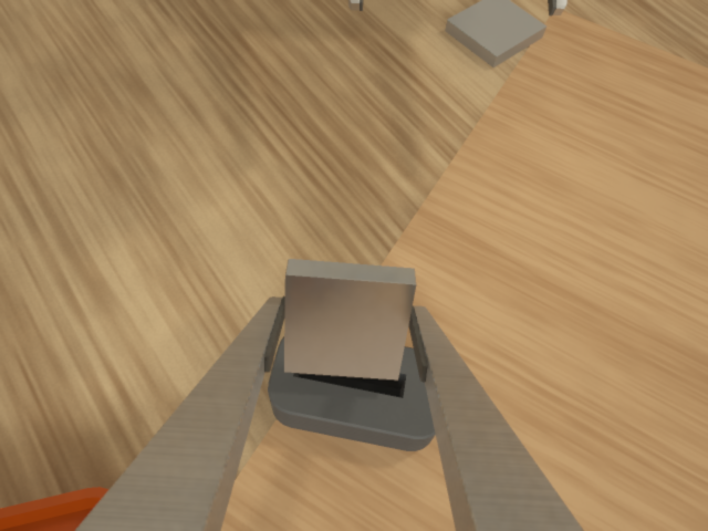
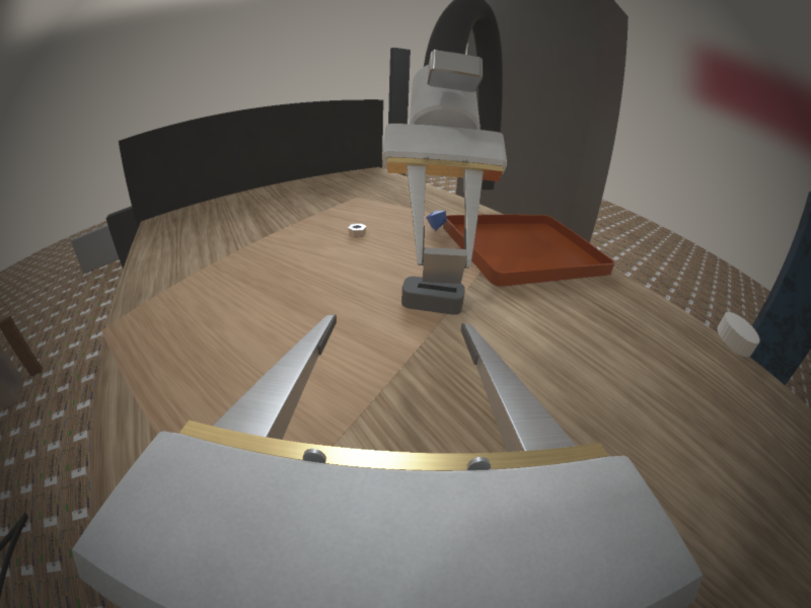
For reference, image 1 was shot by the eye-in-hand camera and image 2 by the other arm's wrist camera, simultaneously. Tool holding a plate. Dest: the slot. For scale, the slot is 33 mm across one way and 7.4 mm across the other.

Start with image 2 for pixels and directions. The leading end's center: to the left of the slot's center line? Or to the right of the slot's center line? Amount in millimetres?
Right, 3 mm
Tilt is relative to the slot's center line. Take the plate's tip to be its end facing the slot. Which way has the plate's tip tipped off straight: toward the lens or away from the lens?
Away from the lens, by 22°.
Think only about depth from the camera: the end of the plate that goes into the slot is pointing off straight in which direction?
Away from the camera
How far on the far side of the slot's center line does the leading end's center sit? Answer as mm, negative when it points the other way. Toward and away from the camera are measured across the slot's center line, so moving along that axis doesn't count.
1
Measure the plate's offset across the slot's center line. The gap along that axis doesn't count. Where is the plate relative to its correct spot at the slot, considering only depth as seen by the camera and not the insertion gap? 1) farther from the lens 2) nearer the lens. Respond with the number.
1
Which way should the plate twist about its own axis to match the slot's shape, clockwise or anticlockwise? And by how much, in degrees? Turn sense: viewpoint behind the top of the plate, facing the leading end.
Clockwise, 8°
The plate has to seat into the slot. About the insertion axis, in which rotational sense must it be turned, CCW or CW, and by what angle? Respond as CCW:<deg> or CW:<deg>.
CW:8
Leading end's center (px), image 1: (341, 367)
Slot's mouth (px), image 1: (350, 375)
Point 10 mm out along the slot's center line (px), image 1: (351, 363)
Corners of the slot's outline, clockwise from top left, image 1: (298, 353), (406, 374), (403, 398), (293, 376)
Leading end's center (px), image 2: (441, 280)
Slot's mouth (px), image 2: (437, 287)
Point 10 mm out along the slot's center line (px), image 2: (438, 277)
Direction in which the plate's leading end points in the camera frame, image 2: [0.00, 0.55, 0.84]
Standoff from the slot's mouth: 8 mm
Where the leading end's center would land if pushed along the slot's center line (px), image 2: (440, 287)
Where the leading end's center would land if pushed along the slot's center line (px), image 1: (340, 376)
